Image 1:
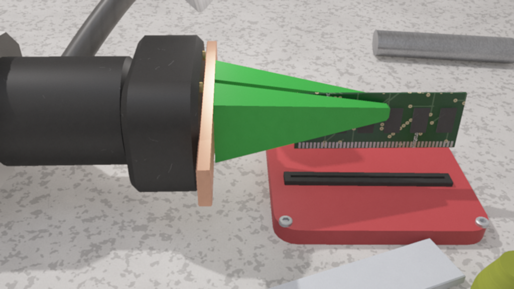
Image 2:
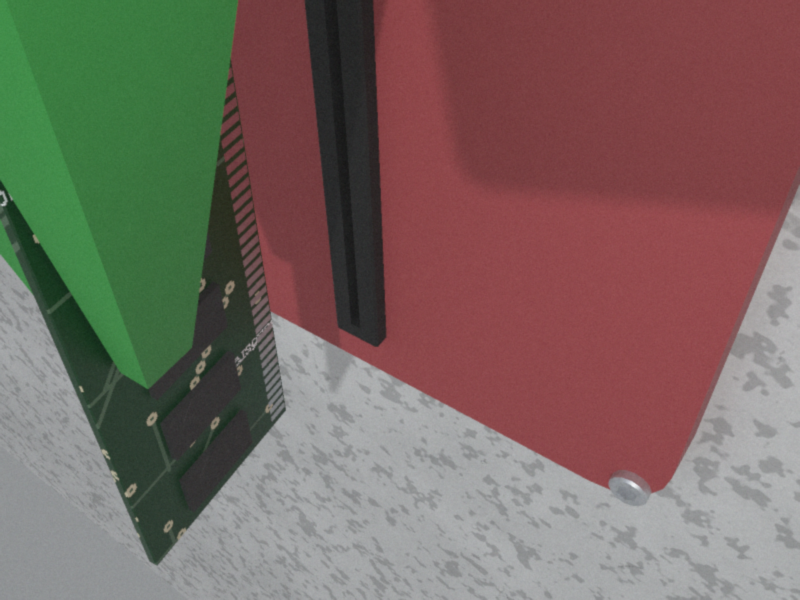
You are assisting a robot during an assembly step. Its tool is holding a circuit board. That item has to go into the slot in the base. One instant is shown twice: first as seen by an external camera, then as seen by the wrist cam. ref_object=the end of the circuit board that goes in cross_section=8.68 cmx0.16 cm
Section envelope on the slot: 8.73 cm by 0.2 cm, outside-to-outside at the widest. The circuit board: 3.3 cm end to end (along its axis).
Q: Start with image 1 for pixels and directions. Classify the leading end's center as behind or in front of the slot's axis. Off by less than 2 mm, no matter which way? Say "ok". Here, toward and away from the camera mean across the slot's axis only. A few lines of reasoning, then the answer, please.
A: Image 1: leading end at (374, 147), slot at (368, 176)
Image 2: leading end at (251, 214), slot at (340, 133)
Let g be the gap along the axis, d the offset away from image 1's camera, and s the offset to the right in image 1
s ≈ 0.1 mm
In image 1 it looks 16.1 mm out along the axis: 0.81 g + 0.59 d = 16.1
In image 2 it looks 0.1 mm across the axis (down is positive): 0.94 d + 0.34 s = 0.1
Solving: g = 19.8 mm, d = 0.1 mm
=> ok

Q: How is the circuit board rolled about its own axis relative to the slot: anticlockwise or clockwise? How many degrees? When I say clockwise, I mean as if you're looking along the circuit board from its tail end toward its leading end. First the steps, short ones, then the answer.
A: Across its leading end, its midline runs from (297, 148) to (450, 146)
Matched to the slot, that would run from (297, 148) to (450, 146)
So it's rolled about 0°
=> 0°

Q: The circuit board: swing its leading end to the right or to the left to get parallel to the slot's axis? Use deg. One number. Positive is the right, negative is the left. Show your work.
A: Leading end at (374, 147)
30 mm back along its center line: (381, 97)
If it were straight, that would be at (384, 98)
The difference has a component of 2.4 px to the left
At about 2.01 px/mm, that's 2.4 / 2.01 = 1.2 mm
Its tail end leans asin(1.2 / 30) = 2° that way, so its leading end points to the right
=> -2

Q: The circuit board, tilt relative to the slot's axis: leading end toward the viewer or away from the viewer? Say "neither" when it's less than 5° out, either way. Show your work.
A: Leading end at (374, 147)
30 mm back along its center line: (381, 97)
If it were straight, that would be at (384, 98)
The difference has a component of 1.1 px away from the viewer
At about 0.94 px/mm, that's 1.1 / 0.94 = 1.2 mm
Its tail end leans asin(1.2 / 30) = 2° that way, so its leading end points toward the viewer
=> neither
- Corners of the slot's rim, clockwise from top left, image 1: (293, 175), (441, 176), (442, 178), (293, 177)
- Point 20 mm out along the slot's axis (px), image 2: (251, 214)
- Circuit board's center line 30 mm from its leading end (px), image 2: (92, 368)
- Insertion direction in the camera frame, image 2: [0.56, -0.63, 0.54]
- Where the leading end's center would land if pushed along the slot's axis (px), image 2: (340, 133)
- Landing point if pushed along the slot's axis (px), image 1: (368, 176)
